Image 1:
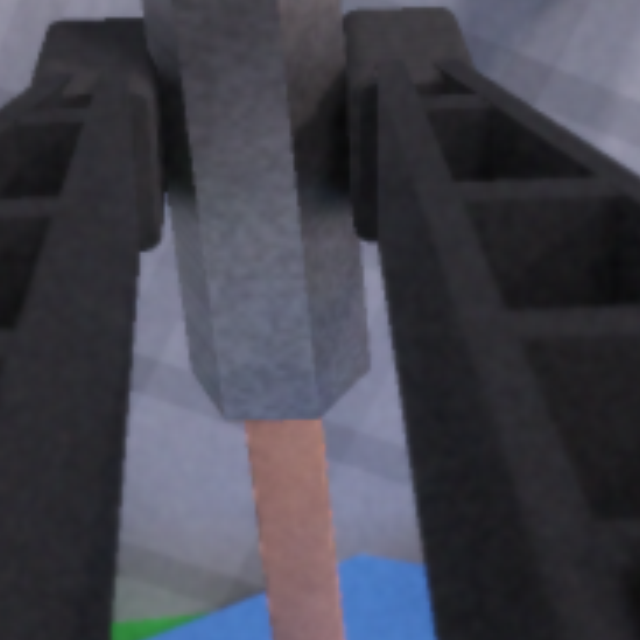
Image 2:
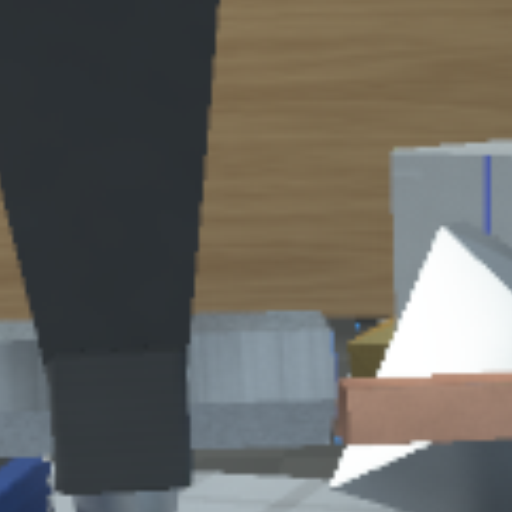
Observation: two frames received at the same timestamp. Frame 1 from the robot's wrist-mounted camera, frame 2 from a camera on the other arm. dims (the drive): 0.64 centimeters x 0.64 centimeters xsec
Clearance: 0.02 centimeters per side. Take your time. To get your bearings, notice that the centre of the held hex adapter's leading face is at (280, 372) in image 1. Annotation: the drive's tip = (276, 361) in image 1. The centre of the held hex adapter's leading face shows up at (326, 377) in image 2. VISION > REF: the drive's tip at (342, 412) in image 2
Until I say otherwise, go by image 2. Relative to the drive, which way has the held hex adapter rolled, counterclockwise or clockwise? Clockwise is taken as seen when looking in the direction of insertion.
Counterclockwise
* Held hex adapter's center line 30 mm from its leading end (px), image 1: (243, 33)
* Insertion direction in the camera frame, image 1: [0.10, 0.93, 0.35]
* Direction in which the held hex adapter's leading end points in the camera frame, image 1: [0.09, 0.92, 0.37]
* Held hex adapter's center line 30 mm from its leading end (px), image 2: (41, 387)
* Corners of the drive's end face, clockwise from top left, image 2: (335, 378), (347, 389), (348, 448), (336, 435)
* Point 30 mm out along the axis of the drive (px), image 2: (59, 429)
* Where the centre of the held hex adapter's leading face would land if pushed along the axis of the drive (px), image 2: (340, 376)
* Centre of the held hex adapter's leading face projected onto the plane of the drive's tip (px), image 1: (282, 388)

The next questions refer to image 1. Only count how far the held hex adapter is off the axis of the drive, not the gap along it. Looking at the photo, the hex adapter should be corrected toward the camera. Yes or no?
No

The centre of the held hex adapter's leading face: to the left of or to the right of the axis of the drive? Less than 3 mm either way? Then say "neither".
neither
